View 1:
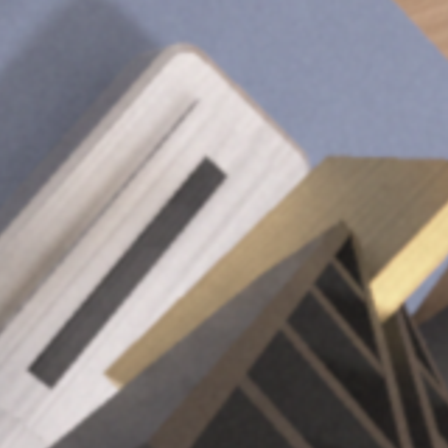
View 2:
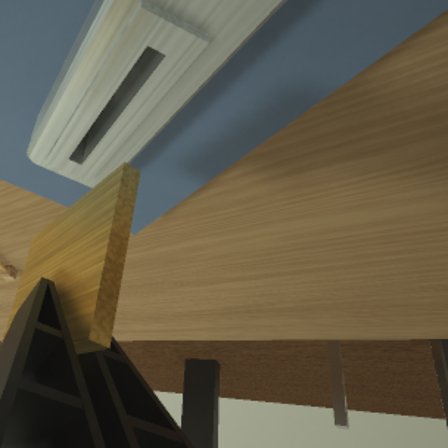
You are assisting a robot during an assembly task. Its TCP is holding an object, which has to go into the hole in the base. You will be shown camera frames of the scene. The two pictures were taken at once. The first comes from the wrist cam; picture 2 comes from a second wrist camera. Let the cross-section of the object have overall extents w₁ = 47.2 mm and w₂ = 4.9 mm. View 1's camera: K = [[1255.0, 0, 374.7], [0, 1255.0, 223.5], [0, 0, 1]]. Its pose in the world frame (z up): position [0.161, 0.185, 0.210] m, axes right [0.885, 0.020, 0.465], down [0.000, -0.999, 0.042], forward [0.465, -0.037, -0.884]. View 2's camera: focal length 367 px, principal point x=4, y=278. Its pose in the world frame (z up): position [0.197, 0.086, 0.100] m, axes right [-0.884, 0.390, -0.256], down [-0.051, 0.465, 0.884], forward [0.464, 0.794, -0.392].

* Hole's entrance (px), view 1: x=130, y=269
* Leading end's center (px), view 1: x=228, y=271
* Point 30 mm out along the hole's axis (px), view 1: x=188, y=284
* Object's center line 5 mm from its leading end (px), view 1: x=241, y=274
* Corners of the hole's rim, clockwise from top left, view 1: x=205, y=154, x=228, y=176, x=51, y=390, x=25, y=370
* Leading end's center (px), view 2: x=77, y=209
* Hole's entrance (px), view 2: x=108, y=116
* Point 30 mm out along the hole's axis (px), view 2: x=93, y=190
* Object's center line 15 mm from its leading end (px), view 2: x=66, y=252
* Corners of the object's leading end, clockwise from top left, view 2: x=33, y=236, x=124, y=161, x=140, y=171, x=45, y=242
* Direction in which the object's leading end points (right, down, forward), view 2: [0.28, -0.87, 0.40]
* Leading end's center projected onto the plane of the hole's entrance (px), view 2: x=96, y=124
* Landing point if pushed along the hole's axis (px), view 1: x=155, y=256
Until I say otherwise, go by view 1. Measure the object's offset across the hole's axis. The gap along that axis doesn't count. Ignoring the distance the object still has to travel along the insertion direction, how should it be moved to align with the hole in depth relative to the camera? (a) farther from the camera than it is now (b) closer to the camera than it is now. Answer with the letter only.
b
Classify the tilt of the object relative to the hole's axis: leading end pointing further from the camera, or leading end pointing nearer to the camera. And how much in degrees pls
1° nearer
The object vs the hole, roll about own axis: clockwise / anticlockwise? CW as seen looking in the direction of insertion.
Clockwise
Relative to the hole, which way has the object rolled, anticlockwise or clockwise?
Clockwise
